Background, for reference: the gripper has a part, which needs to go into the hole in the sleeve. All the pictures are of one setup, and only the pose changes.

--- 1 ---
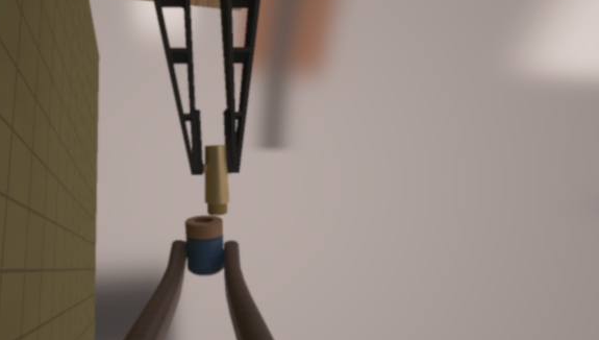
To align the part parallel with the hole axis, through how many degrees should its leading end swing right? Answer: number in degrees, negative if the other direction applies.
0
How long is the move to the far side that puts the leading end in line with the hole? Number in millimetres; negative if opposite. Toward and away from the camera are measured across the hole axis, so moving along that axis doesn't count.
1.9
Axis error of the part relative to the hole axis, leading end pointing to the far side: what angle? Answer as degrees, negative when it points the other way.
0
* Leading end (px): [217, 212]
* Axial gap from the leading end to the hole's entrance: 3.6 mm

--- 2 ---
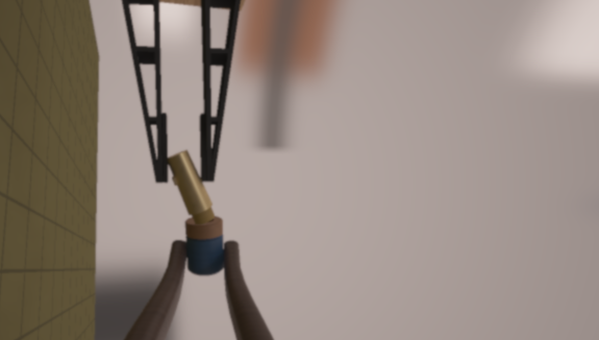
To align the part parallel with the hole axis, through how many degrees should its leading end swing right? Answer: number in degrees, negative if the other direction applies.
-20
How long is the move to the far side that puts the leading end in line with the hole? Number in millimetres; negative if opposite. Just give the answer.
11.2
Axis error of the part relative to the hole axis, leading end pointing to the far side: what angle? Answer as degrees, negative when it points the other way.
1
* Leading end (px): [205, 220]
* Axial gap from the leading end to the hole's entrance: 3.1 mm

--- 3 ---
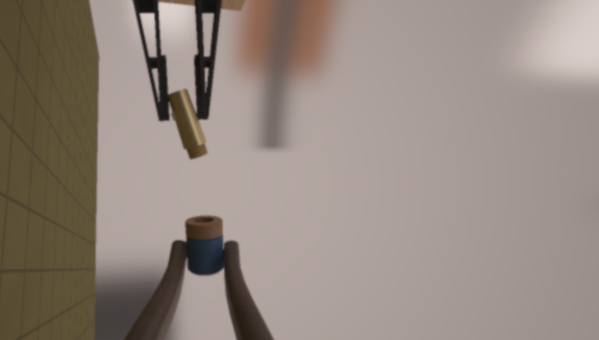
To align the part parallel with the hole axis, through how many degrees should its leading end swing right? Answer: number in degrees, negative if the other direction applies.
-16
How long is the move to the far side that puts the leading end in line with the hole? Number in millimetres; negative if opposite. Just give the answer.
-6.7
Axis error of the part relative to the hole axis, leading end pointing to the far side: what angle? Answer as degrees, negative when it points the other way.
2
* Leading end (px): [198, 156]
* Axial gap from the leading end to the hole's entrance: 29.0 mm

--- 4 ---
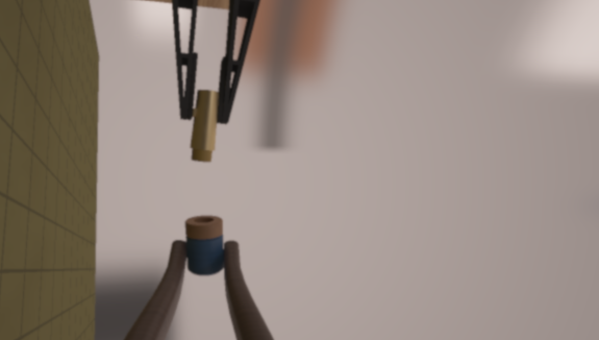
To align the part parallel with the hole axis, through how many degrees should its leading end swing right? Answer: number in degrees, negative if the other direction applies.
8
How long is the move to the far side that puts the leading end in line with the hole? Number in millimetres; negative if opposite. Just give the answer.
0.0
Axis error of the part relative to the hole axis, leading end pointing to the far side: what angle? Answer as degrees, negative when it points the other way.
-1
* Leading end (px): [201, 160]
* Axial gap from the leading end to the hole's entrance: 27.4 mm

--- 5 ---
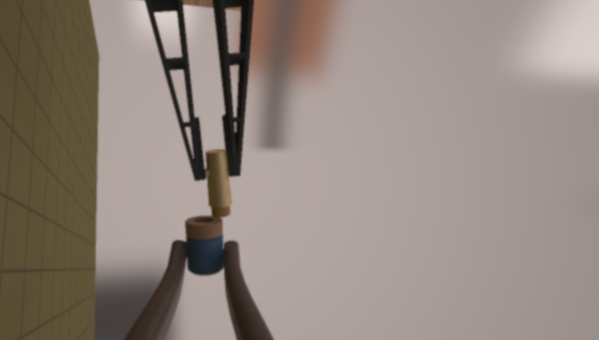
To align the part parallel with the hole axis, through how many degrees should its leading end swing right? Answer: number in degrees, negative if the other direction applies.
-3
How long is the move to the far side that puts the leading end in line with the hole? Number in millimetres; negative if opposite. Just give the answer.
-5.1
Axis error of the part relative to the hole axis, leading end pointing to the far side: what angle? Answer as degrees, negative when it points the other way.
5
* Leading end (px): [221, 214]
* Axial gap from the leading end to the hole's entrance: 1.1 mm

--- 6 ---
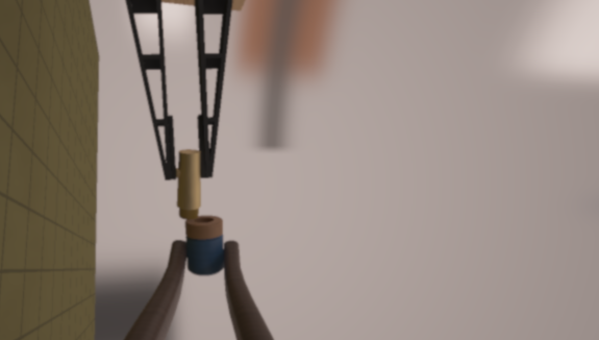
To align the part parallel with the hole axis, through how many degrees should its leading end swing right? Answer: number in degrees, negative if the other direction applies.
3
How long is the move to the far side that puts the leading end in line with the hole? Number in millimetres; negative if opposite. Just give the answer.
-1.9
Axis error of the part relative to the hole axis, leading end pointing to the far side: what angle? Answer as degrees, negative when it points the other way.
8
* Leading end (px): [188, 216]
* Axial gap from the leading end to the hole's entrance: 1.7 mm

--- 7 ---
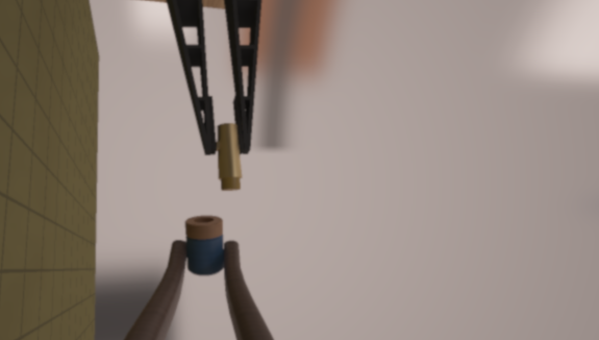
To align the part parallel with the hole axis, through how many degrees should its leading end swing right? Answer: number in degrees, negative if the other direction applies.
-1
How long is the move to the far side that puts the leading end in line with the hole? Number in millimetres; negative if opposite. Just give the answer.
-3.3
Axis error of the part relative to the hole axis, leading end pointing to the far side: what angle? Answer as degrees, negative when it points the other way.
-17
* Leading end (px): [230, 189]
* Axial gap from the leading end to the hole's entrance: 13.1 mm

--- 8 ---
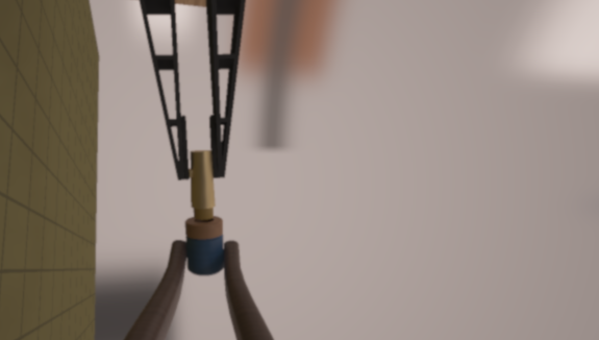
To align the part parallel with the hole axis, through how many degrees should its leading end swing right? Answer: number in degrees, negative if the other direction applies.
0
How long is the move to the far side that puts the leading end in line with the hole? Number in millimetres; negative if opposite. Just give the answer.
0.0
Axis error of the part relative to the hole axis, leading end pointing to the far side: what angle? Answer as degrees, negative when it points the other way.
0
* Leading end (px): [203, 217]
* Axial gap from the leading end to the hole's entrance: 1.3 mm
